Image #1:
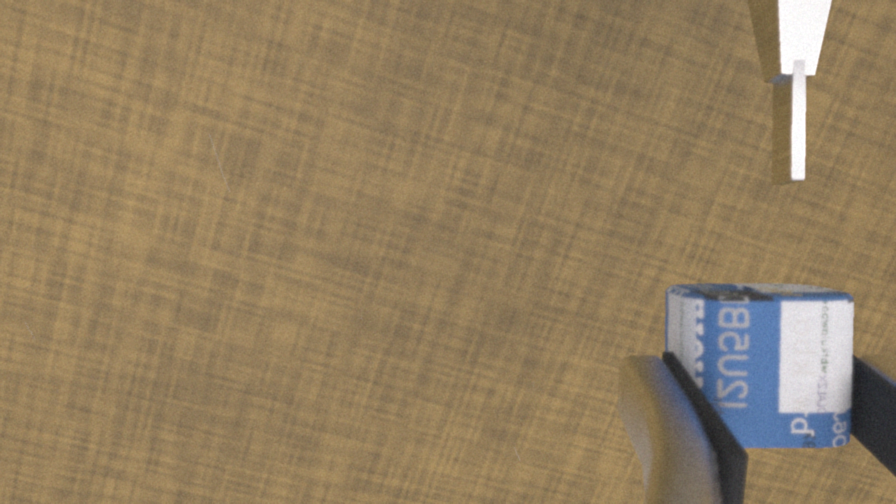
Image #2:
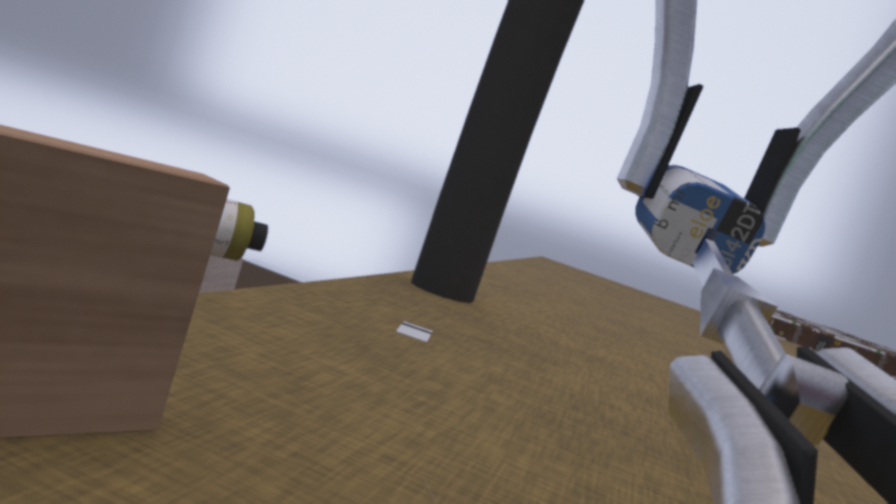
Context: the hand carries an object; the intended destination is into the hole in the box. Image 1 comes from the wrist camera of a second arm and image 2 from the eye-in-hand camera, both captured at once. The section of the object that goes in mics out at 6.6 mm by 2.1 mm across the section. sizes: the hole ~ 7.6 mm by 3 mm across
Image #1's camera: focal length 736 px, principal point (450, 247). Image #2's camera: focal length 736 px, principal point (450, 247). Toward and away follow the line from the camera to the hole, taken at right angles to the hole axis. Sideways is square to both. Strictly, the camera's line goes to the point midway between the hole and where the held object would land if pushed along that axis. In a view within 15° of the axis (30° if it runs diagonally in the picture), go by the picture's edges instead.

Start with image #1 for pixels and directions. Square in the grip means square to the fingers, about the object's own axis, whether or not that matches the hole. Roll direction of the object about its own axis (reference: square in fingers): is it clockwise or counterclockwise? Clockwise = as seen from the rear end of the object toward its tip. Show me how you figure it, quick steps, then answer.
Across its tip, its midline runs from (781, 182) to (793, 182)
Square in the fingers, that would run from (783, 182) to (791, 183)
So it's rolled about 22° clockwise
=> Clockwise
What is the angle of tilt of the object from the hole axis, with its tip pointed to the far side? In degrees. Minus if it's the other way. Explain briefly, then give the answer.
If it were straight, the object would be seen about 92° from end-on
It's seen about 98° from end-on
Its rear end leans 98 - 92 = 6° to the far side, so its tip points to the near side
=> -6
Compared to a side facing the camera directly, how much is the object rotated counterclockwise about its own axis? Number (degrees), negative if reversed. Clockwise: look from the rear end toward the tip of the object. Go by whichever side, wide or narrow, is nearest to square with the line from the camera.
28
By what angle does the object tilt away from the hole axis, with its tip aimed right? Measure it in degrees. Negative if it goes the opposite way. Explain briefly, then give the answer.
Tip at (787, 182)
20 mm back along its center line: (789, 64)
If it were straight, that would be at (790, 60)
The difference has a component of 0.8 px left
At about 6.64 px/mm, that's 0.8 / 6.64 = 0.1 mm
Its rear end leans asin(0.1 / 20) = 0° that way
=> 0
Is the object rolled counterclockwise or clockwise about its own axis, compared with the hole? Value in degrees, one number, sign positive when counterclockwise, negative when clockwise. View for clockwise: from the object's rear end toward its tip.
4
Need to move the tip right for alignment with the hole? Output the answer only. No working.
No
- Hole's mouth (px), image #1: (743, 287)
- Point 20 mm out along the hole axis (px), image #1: (745, 168)
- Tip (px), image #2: (702, 252)
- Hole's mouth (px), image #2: (706, 242)
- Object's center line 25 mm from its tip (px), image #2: (727, 300)
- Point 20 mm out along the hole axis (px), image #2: (731, 268)
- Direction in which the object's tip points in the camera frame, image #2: [0.12, -0.38, 0.92]
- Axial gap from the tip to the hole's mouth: 17.6 mm
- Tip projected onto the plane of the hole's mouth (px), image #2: (683, 230)
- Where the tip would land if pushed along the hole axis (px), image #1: (785, 287)
